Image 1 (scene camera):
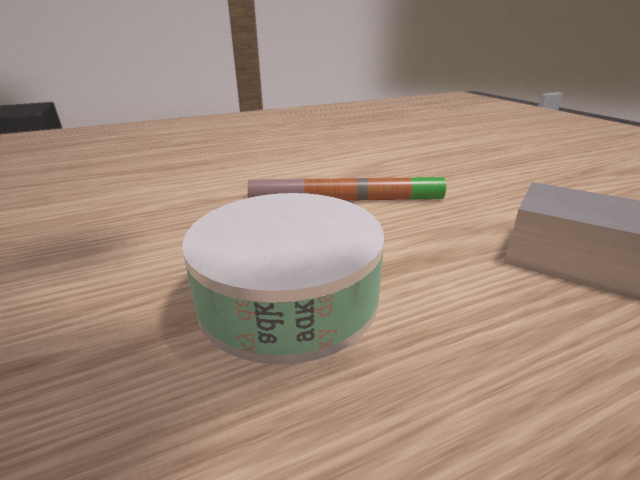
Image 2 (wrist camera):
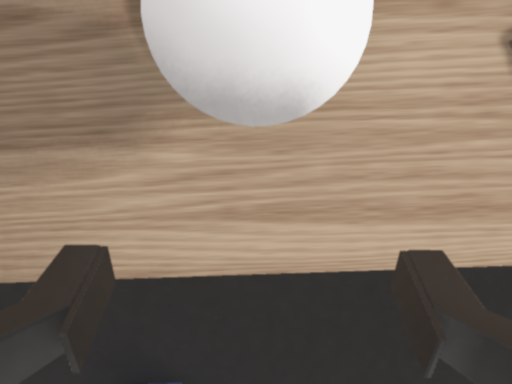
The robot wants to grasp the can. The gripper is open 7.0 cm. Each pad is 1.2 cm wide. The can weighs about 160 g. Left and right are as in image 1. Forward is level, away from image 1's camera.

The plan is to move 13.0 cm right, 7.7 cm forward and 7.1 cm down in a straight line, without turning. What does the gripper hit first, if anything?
Nothing
